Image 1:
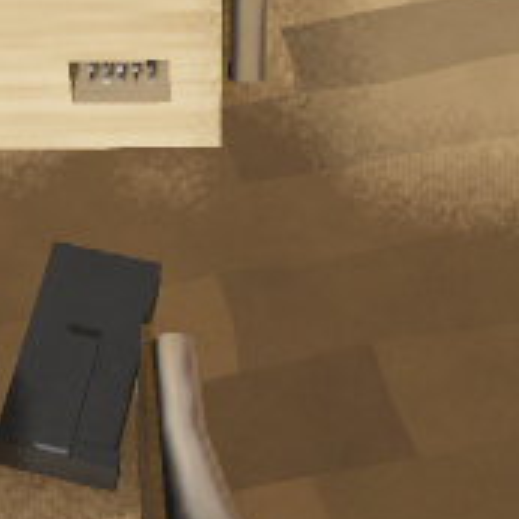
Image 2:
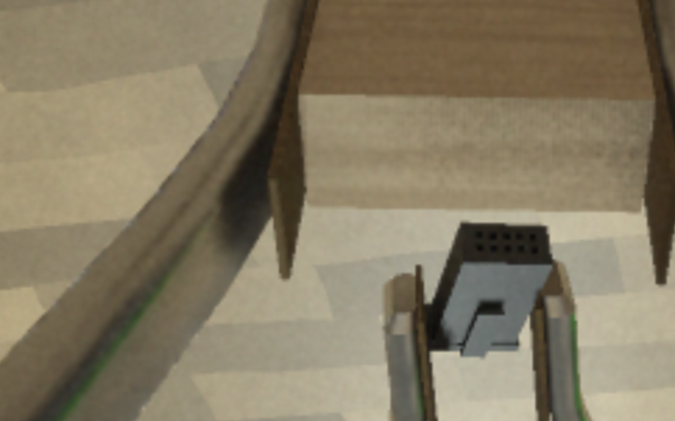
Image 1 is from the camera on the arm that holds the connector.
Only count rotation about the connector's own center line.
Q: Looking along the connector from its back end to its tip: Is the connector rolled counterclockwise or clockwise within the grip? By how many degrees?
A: 1 degree counterclockwise
